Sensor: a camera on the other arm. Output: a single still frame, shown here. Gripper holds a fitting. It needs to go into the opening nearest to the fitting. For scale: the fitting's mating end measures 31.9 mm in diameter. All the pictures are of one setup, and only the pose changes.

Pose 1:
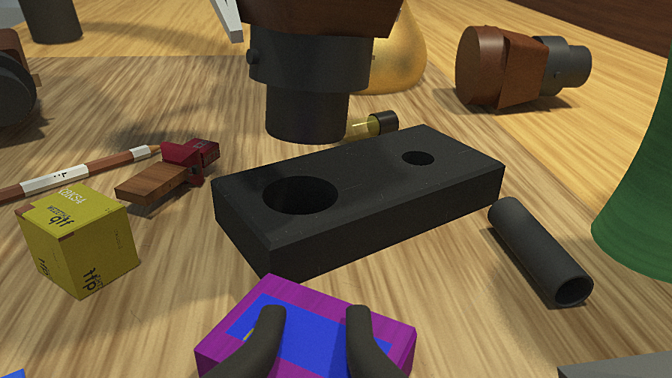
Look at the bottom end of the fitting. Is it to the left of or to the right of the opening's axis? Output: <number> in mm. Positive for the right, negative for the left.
3
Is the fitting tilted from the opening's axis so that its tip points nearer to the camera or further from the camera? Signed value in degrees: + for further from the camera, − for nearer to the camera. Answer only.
-8
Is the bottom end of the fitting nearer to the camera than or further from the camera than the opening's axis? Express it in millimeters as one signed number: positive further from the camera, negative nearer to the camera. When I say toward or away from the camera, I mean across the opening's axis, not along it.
0
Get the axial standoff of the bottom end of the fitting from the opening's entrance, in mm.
28 mm

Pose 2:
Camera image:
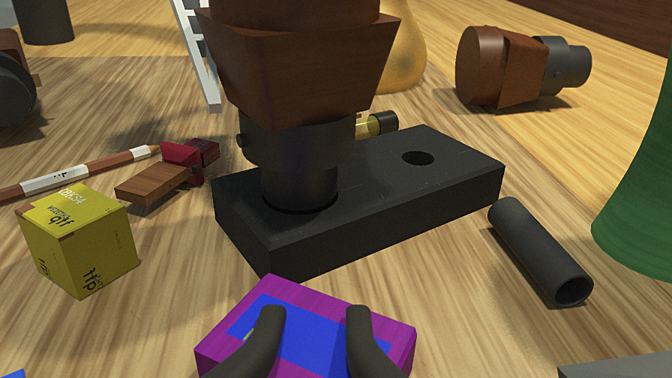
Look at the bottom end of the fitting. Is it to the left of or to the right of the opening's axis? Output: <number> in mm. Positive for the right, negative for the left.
0
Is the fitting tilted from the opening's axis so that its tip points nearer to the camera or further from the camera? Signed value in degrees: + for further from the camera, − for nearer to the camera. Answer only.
0
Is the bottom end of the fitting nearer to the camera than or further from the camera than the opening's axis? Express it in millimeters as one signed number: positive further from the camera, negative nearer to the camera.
0
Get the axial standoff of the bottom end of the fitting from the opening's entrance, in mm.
1 mm

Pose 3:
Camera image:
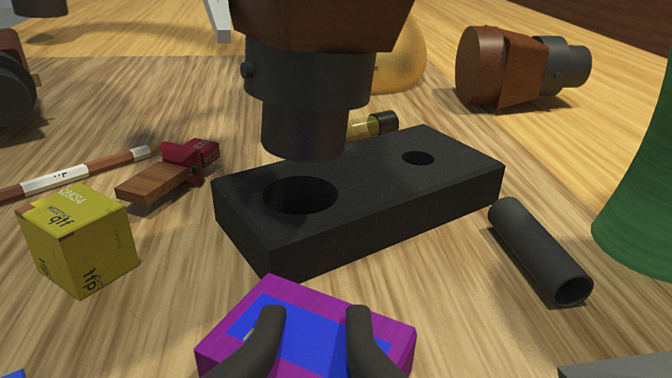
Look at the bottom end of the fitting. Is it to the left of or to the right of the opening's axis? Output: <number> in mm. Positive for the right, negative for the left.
1
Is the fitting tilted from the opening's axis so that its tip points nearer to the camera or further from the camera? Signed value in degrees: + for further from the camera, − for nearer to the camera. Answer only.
-4
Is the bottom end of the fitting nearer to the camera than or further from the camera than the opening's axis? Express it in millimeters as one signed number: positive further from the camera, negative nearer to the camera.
-10
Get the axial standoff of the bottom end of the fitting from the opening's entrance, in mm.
27 mm

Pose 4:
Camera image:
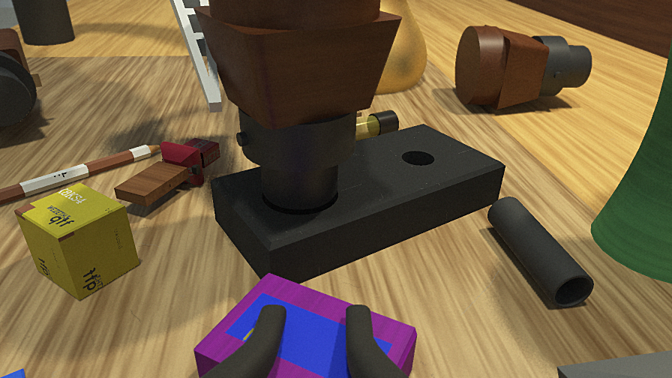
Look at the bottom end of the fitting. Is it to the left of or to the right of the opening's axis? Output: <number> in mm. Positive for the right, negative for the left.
0
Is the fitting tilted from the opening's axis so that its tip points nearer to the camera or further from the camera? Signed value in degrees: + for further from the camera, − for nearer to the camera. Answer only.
0
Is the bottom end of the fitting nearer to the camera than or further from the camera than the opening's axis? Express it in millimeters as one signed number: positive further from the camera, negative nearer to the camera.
0
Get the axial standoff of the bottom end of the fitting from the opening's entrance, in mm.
2 mm

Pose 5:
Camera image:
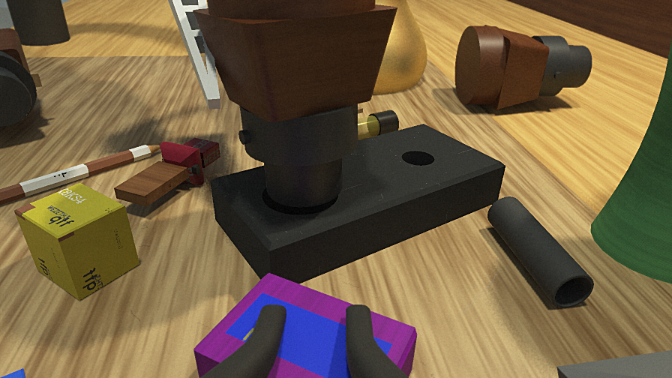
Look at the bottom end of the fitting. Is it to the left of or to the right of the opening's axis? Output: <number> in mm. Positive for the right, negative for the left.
2
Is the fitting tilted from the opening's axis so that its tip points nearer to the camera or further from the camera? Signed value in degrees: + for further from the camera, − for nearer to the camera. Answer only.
-4
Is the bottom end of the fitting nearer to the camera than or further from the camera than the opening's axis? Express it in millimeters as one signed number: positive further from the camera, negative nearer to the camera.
-1
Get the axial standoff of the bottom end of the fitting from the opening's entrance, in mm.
3 mm
